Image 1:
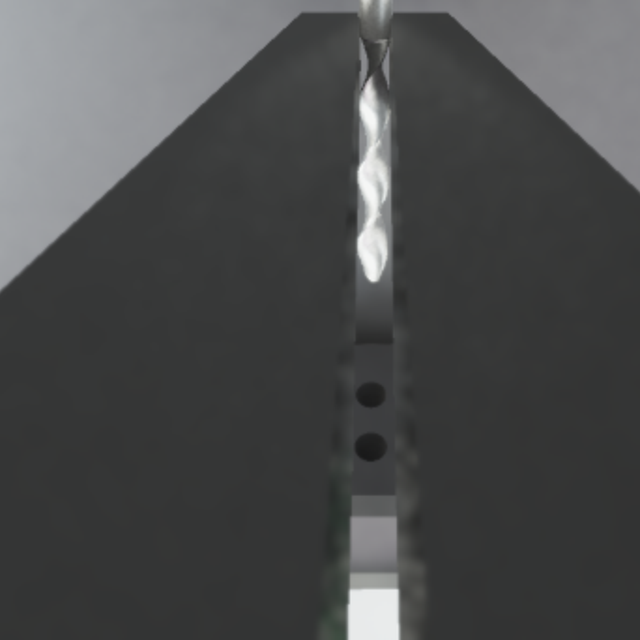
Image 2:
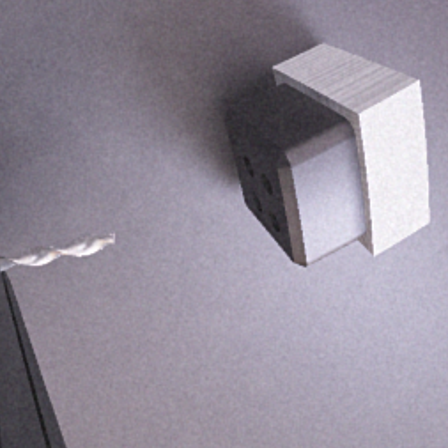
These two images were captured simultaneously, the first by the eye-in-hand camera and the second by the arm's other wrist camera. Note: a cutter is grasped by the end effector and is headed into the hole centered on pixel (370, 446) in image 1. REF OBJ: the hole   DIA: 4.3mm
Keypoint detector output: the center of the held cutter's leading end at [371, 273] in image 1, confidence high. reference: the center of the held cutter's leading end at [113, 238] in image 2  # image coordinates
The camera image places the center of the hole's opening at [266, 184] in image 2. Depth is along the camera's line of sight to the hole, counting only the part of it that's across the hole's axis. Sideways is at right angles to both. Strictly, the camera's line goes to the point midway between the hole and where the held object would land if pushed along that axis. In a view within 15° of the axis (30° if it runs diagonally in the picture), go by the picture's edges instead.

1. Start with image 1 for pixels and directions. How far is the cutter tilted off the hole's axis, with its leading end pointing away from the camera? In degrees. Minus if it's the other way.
-12
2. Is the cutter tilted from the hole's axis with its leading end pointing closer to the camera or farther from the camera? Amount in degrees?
Closer, 12 deg
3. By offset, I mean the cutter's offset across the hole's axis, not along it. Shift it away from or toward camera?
Toward
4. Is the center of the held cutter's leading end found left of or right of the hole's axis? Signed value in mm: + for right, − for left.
0
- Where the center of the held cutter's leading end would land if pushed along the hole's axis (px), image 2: [259, 176]
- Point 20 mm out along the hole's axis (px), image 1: [370, 341]
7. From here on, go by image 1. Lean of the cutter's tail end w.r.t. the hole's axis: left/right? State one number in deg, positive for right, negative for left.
1
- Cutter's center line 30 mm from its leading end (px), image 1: [375, 28]
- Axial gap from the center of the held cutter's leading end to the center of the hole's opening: 28 mm
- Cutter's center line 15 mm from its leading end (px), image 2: [33, 256]
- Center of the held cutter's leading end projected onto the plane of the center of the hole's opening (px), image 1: [372, 426]
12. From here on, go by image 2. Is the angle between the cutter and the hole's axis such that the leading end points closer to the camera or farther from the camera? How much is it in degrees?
Closer, 10 deg
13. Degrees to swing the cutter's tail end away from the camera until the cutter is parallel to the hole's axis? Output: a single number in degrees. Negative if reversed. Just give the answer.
-10
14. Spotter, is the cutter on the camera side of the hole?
No
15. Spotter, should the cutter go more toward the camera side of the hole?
Yes
